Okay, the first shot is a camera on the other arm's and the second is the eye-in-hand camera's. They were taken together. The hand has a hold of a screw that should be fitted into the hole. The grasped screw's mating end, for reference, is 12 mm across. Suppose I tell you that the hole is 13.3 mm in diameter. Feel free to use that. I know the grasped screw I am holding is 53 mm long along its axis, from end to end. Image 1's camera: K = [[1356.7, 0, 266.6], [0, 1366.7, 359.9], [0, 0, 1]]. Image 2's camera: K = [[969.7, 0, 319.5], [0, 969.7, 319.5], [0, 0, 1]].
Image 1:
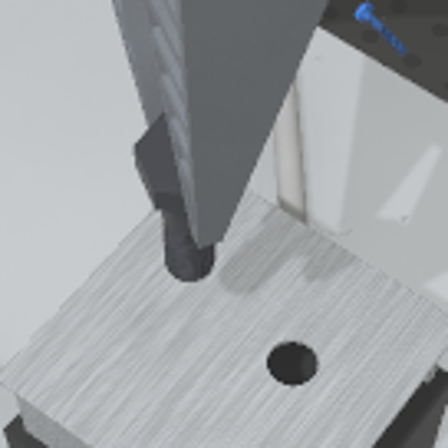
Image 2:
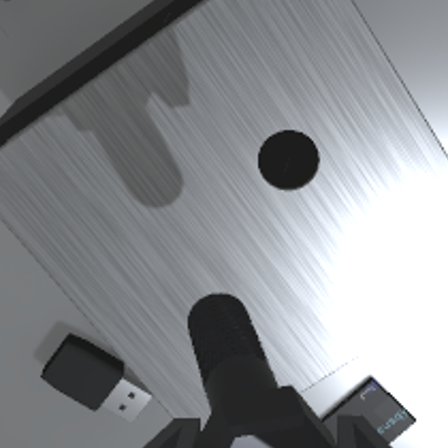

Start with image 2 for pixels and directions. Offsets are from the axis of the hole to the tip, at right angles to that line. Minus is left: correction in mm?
18.6 mm
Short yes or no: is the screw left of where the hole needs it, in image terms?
Yes
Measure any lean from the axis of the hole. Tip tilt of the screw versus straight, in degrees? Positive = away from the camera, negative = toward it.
-2.8°
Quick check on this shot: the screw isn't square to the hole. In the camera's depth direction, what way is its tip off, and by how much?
Toward the camera, 2.8°
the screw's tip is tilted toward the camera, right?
yes
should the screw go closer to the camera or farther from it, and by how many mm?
closer to the camera, 19.2 mm
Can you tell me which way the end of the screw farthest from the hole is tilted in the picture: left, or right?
Right
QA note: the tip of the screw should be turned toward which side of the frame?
Right
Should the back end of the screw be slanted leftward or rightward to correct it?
It should be slanted leftward.
